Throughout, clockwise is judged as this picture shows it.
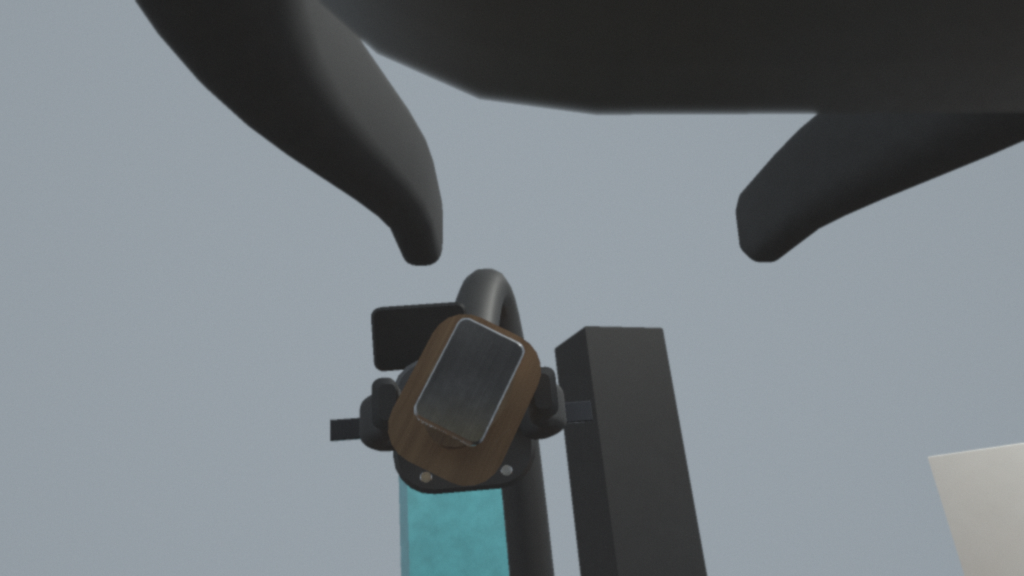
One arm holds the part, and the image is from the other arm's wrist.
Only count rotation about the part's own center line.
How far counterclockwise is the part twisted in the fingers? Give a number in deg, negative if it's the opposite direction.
-30
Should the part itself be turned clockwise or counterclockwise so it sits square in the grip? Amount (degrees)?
Counterclockwise, 30°
